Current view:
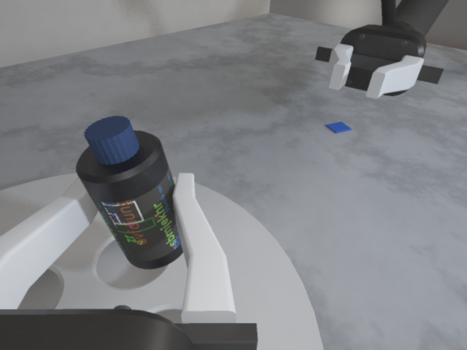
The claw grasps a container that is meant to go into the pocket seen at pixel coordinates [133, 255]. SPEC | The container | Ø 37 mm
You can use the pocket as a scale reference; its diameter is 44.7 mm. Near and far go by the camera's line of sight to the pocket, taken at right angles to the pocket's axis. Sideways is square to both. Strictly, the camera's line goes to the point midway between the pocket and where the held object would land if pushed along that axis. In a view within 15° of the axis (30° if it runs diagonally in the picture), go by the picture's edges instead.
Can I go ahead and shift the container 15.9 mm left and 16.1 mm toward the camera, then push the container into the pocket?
No. That move goes the wrong way. Swing the container's back end 8.6° right, pivoting on its lower end. Move the container 15.9 mm left and 16.1 mm away from the camera. Then slide it straight in.

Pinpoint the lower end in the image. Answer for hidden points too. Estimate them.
(158,242)

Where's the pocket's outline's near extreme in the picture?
(138,284)

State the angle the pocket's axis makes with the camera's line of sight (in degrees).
40.5°

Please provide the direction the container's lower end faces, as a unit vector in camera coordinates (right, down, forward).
[0.11, 0.75, 0.65]

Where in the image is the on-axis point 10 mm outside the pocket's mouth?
(130,245)

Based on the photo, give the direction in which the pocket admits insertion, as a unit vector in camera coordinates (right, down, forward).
[-0.03, 0.79, 0.61]

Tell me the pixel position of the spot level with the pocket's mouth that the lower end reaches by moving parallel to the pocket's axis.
(163,267)

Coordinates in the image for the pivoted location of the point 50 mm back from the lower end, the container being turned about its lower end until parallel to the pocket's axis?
(145,172)
